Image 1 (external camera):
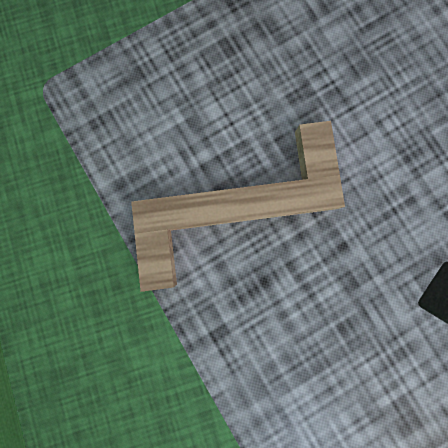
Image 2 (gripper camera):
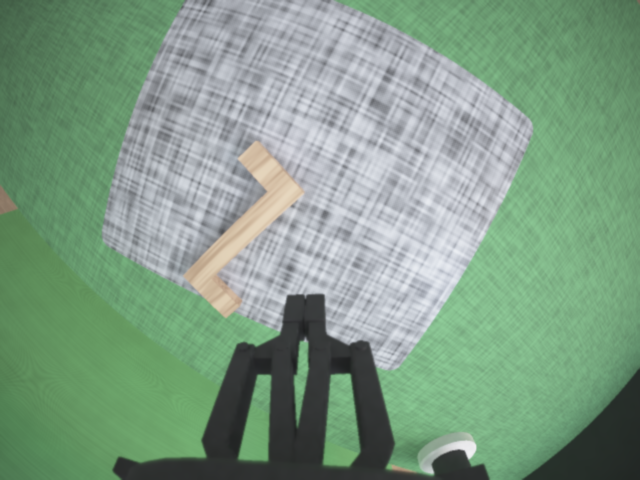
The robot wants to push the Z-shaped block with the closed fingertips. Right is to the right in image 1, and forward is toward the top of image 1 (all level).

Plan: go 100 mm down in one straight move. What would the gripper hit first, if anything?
Nothing
